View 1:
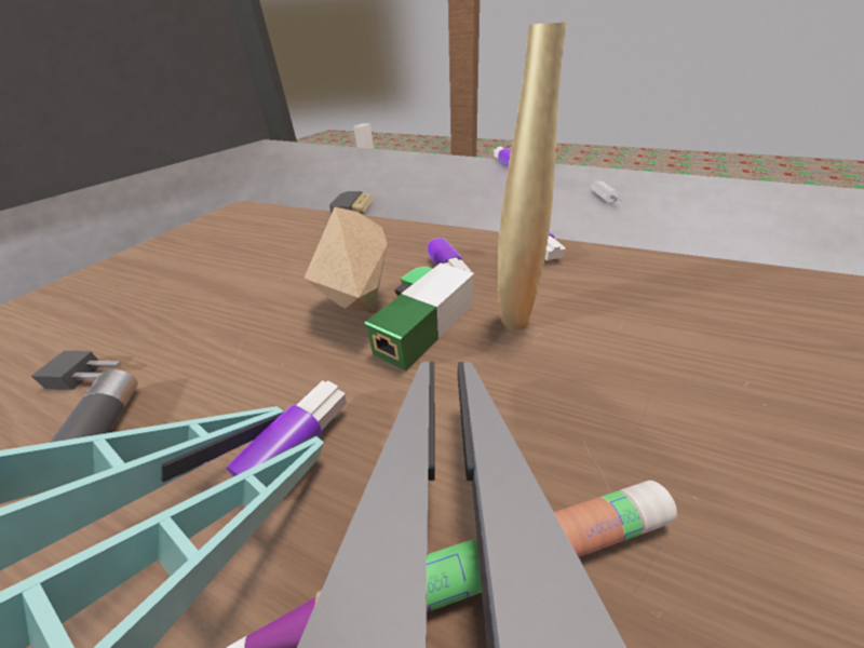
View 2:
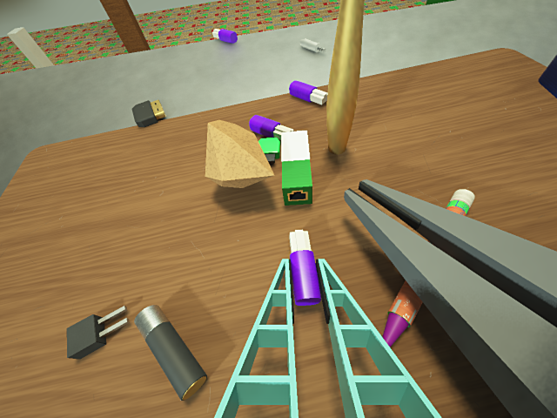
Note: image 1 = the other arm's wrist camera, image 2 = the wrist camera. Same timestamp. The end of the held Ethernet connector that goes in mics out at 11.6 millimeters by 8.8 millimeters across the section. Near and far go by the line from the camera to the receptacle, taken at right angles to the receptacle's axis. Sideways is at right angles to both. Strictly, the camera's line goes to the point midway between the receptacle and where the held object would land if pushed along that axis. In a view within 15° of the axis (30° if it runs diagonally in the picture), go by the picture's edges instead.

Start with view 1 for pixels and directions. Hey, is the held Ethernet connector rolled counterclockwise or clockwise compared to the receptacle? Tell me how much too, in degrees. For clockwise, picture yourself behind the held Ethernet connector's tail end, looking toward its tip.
Clockwise, 6 degrees
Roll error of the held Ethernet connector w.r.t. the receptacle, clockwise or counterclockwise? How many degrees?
Clockwise, 6 degrees
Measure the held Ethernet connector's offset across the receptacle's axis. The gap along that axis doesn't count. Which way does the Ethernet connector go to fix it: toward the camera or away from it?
Toward the camera, 1.4 mm.
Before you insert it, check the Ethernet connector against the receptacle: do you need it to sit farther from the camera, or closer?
Closer
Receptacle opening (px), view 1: (385, 347)
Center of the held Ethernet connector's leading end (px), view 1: (334, 392)
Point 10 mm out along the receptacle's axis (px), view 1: (370, 360)
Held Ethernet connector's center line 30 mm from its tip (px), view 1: (275, 451)
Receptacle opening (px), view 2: (297, 196)
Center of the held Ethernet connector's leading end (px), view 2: (298, 234)
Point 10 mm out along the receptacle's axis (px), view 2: (298, 207)
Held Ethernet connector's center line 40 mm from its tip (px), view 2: (307, 296)
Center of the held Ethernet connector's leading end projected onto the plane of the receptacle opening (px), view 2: (296, 197)
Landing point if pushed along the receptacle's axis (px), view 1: (384, 348)
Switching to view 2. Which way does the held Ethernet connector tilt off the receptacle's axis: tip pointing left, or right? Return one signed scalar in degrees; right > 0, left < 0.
-5
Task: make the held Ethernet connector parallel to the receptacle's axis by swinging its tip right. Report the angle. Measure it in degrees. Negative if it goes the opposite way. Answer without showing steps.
5
